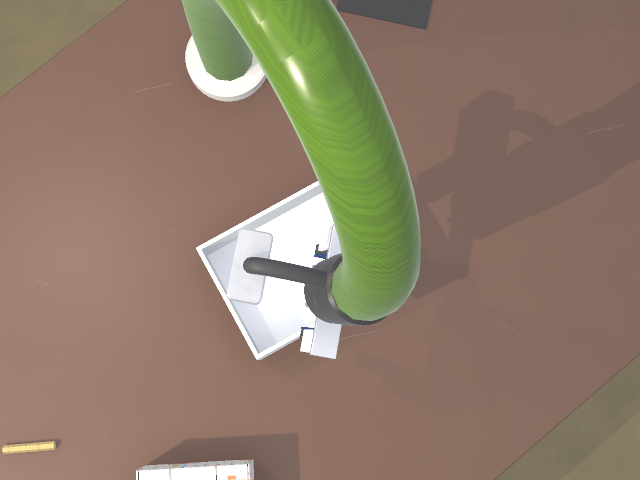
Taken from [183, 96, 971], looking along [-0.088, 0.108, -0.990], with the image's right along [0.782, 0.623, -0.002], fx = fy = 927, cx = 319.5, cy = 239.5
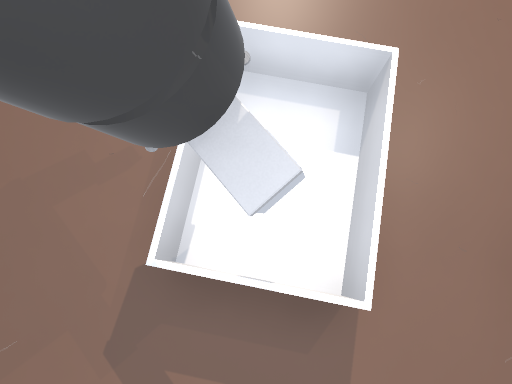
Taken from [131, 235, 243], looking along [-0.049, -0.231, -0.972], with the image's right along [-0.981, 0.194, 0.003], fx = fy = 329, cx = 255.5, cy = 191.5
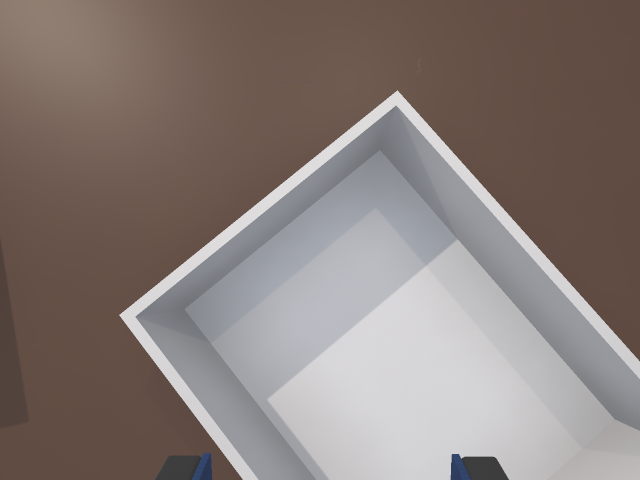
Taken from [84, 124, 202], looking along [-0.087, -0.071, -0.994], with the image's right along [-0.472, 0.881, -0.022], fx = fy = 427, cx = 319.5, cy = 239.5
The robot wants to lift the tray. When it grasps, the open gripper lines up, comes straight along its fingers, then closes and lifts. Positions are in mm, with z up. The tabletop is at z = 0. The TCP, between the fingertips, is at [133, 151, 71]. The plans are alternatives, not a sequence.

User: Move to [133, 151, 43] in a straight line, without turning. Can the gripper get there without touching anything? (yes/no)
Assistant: no

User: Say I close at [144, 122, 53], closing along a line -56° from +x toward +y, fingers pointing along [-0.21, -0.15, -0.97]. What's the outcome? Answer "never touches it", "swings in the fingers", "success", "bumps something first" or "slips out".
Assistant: slips out

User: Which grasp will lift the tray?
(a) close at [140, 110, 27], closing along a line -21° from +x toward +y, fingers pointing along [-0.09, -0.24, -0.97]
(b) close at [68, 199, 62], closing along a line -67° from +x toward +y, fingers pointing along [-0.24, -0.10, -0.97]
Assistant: (a)

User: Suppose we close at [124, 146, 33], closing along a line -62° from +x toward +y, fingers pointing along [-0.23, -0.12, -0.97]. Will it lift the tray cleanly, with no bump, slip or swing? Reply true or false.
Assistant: false

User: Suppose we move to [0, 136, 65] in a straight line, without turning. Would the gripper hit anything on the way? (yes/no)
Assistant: no

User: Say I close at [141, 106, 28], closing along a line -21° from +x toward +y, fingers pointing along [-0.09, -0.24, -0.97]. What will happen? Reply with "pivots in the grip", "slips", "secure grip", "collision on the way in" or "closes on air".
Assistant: secure grip

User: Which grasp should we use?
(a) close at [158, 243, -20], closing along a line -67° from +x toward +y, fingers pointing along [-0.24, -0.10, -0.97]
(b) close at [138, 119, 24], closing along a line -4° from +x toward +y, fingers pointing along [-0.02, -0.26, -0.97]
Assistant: (b)

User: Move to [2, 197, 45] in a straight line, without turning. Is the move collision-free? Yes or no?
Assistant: No

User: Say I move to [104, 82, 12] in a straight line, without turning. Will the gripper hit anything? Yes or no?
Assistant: Yes
